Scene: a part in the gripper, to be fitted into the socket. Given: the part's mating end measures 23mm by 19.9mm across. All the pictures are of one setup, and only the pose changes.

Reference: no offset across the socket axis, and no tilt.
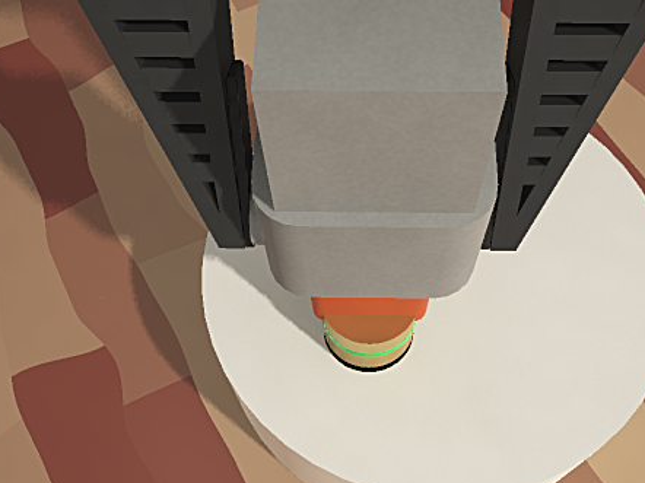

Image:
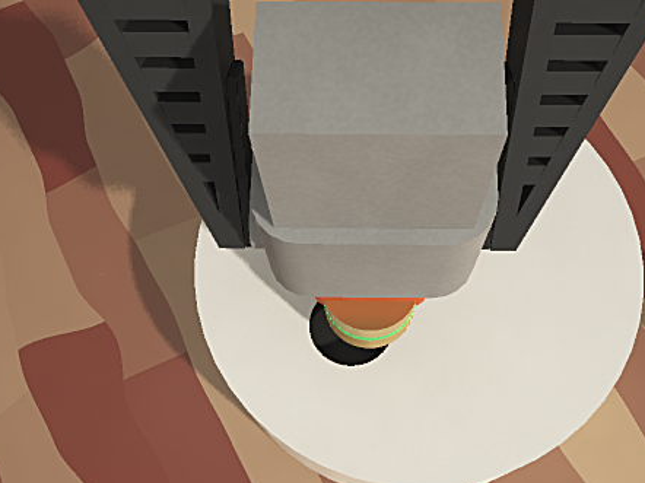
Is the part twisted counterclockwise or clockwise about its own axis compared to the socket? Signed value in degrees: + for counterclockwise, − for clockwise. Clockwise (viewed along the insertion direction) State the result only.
1
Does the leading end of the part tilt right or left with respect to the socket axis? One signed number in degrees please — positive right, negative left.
0
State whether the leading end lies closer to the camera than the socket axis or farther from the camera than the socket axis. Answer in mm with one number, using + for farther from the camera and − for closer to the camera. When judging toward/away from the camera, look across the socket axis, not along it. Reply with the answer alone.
1.1
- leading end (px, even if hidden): (369, 306)
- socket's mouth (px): (351, 324)
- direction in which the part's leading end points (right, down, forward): [0.01, 0.26, 0.97]
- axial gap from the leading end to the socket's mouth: 10.7 mm

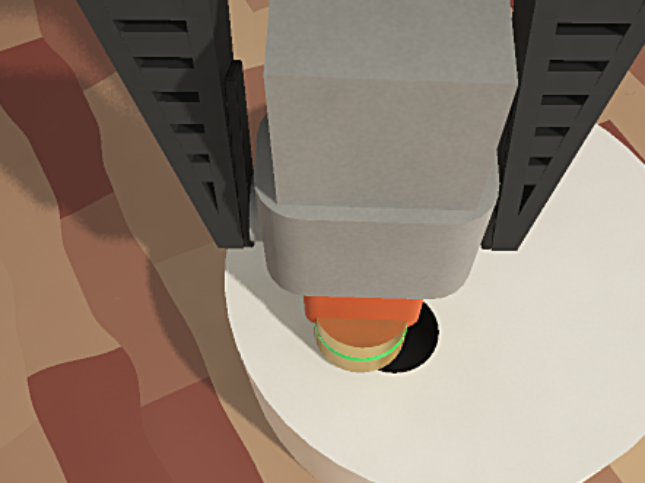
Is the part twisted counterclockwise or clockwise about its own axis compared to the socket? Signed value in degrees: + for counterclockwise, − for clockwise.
0
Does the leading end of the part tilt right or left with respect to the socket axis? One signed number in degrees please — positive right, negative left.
-2
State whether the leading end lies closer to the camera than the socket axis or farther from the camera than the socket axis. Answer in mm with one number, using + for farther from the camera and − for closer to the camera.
-1.4
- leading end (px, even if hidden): (359, 332)
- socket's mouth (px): (393, 330)
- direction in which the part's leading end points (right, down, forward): [-0.04, 0.40, 0.92]
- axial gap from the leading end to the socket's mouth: 0.5 mm

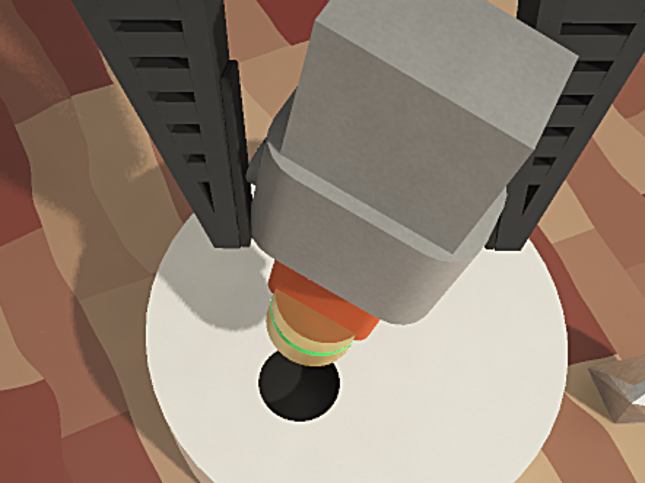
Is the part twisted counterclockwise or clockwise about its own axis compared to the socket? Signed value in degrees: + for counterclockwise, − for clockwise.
-26
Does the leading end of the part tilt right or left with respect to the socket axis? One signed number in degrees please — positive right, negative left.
-8
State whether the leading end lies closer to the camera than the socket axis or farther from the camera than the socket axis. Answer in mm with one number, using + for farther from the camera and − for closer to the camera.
5.4
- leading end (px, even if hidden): (310, 325)
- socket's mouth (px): (299, 382)
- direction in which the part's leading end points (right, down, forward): [-0.25, 0.36, 0.90]
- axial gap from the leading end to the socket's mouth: 23.3 mm

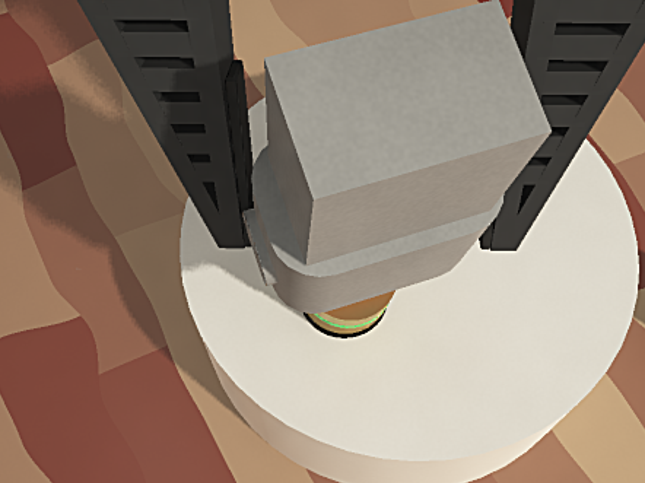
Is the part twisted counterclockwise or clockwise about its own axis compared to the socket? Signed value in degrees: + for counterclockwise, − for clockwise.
21
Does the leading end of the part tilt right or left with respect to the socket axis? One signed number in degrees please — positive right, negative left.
-4
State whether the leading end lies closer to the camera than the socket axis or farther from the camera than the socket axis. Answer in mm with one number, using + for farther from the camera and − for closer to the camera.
-0.1
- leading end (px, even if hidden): (344, 291)
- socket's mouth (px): (343, 297)
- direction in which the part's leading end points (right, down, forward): [-0.10, 0.18, 0.98]
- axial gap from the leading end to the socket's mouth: 3.6 mm
